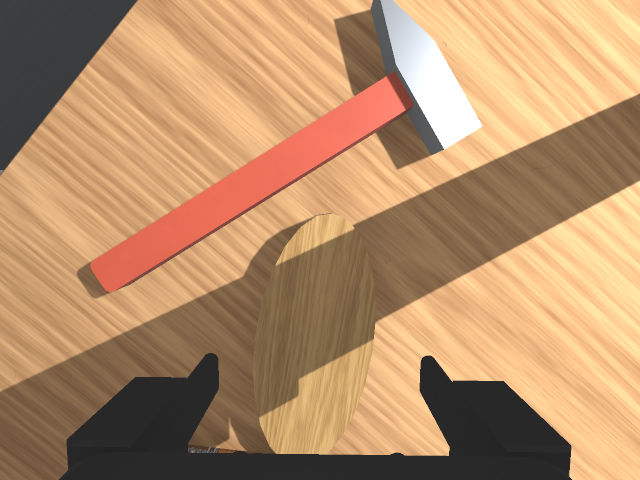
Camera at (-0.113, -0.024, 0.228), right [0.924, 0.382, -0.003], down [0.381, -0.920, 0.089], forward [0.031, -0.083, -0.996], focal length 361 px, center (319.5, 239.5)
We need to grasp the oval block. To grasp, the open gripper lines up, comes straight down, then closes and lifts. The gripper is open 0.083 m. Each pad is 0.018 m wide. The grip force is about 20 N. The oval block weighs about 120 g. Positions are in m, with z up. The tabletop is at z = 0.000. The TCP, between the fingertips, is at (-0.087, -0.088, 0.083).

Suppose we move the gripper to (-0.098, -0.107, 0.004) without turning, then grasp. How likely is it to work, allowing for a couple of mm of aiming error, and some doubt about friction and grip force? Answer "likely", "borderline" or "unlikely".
unlikely

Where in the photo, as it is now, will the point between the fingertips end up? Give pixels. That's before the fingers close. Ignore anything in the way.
(293, 336)

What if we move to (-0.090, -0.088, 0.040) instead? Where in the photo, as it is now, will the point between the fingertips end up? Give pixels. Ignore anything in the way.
(316, 335)
